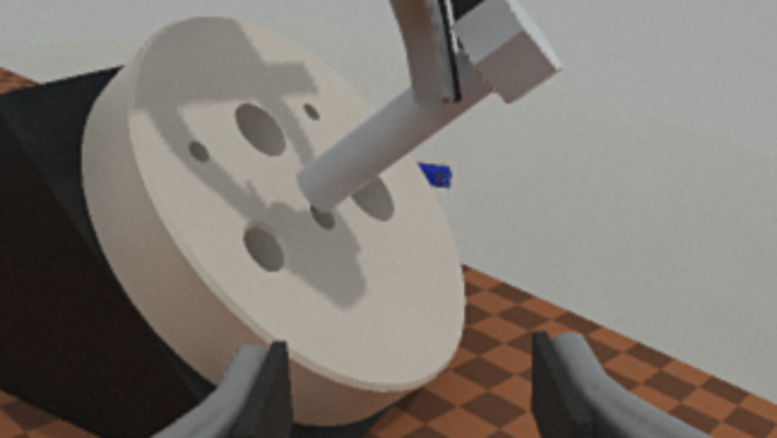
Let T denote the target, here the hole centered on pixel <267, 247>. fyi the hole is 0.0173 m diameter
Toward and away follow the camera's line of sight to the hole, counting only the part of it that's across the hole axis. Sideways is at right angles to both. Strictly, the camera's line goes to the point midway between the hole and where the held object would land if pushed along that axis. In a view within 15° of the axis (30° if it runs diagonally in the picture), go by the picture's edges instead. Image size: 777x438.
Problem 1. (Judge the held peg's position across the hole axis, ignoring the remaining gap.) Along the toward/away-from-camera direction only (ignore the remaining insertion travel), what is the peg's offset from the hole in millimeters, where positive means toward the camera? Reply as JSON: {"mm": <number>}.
{"mm": -19.6}
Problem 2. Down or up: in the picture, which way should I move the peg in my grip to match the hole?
down
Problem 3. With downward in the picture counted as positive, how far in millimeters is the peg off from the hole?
-4.4 mm
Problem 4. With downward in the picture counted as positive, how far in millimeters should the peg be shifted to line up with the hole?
+4.4 mm
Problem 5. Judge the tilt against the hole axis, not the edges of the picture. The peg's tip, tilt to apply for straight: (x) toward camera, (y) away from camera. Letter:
y
